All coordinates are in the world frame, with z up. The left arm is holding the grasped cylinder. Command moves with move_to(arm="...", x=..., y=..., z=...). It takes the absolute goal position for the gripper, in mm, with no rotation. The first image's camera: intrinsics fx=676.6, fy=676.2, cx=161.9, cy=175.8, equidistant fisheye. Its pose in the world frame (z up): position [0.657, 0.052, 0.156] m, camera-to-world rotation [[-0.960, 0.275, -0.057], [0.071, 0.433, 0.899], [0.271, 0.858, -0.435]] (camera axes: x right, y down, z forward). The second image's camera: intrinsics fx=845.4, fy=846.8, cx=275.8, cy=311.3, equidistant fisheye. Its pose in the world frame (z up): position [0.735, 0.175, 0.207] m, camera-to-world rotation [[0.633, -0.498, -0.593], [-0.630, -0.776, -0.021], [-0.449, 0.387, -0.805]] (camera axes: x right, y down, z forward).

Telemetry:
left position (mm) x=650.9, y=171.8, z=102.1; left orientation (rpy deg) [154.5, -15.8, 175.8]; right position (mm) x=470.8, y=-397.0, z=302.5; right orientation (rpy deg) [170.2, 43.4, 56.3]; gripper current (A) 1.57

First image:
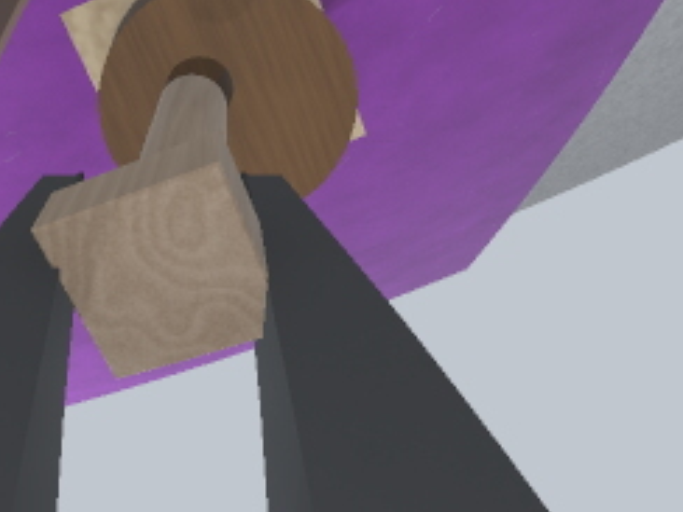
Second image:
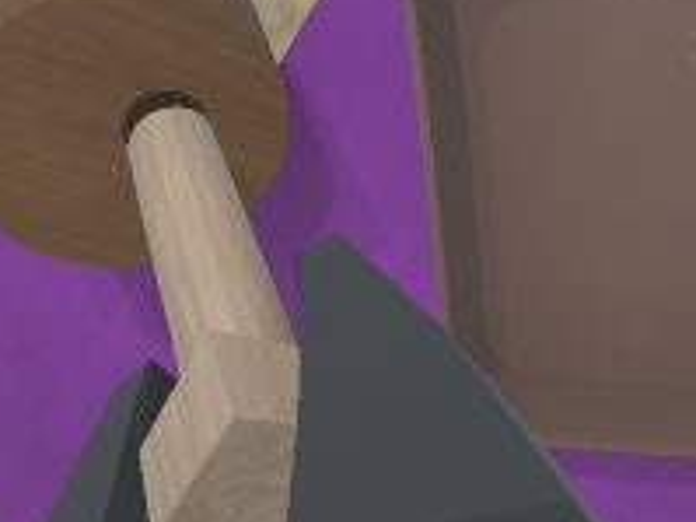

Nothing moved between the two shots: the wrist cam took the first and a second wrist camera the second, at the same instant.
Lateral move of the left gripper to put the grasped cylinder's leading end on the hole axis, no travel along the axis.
move_to(arm="left", x=648.1, y=170.5, z=101.6)
